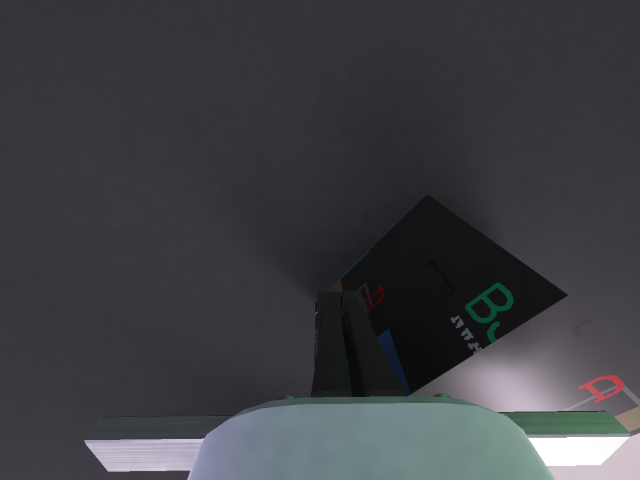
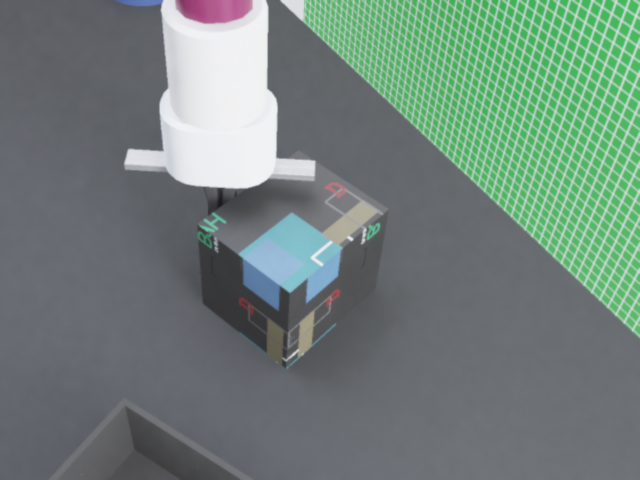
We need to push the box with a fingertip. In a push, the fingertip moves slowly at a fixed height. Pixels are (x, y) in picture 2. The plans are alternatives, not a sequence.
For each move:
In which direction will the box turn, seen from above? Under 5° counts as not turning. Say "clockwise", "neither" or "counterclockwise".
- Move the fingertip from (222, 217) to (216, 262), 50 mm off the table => counterclockwise
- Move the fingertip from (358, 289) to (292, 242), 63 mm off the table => neither
